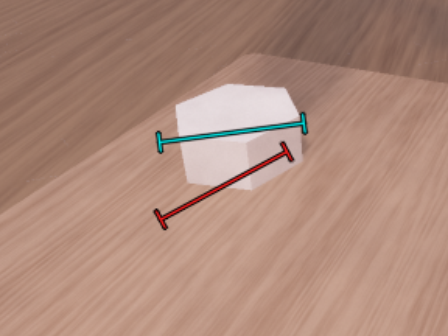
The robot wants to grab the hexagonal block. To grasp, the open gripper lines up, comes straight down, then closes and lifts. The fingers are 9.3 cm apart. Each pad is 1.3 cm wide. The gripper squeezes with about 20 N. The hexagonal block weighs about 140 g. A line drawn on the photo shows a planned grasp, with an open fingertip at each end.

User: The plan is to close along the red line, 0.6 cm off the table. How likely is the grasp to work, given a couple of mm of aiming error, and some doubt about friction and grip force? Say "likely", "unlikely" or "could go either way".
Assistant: unlikely
